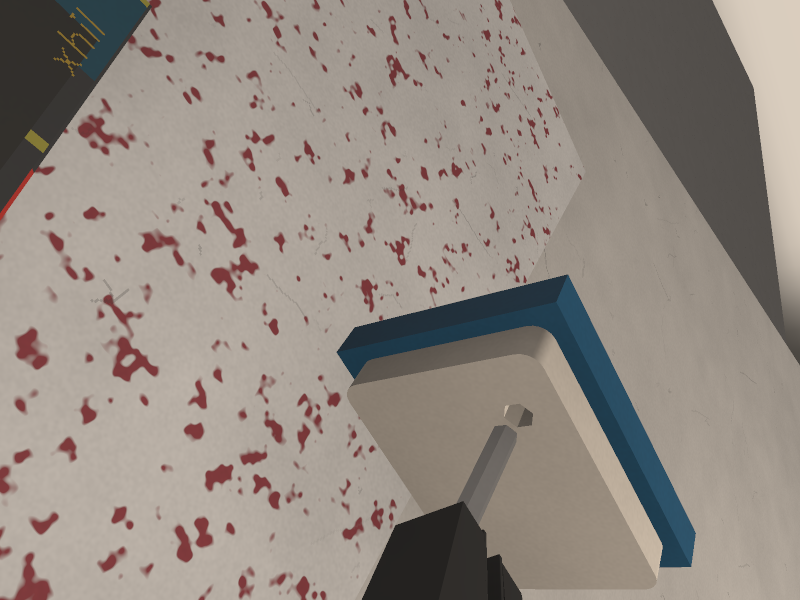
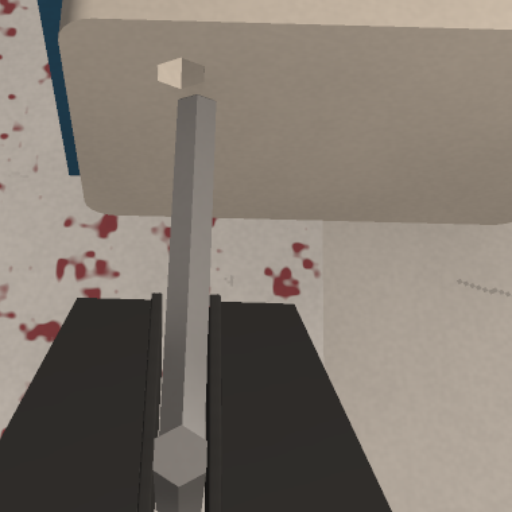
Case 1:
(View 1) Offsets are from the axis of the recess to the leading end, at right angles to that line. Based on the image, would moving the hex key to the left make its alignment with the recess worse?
Yes

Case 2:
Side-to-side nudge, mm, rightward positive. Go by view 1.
0.7 mm

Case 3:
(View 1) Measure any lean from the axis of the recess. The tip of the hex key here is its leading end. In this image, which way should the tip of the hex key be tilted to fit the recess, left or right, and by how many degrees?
Left, 2 degrees

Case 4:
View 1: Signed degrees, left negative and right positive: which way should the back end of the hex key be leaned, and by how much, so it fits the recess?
+2°

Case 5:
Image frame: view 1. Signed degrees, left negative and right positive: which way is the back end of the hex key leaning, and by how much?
-2°

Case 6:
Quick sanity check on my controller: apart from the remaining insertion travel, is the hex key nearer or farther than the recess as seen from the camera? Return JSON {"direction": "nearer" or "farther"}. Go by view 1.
{"direction": "farther"}
